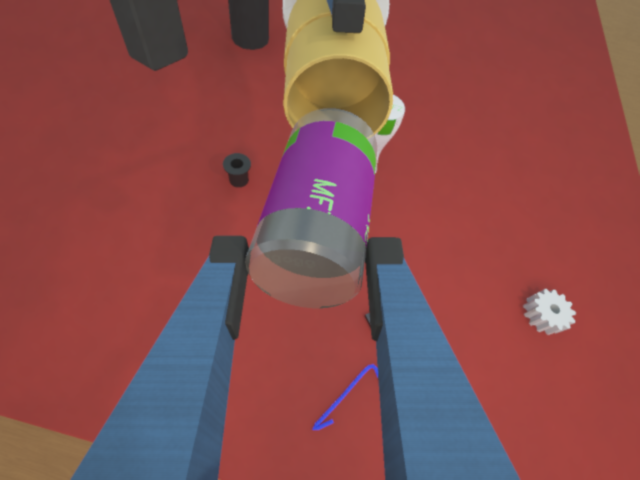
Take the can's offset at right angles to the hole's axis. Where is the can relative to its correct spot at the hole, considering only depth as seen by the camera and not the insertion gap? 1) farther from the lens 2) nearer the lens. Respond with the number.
1
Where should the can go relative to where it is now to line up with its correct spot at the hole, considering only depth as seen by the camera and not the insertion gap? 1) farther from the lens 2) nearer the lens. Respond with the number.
2
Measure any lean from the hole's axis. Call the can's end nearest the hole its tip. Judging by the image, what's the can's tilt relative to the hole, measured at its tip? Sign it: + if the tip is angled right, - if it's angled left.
9.2°
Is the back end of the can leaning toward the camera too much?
Yes
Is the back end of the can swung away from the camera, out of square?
No
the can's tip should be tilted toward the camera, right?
yes
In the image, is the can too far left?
Yes
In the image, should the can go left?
No
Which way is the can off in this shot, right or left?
It's off to the left.
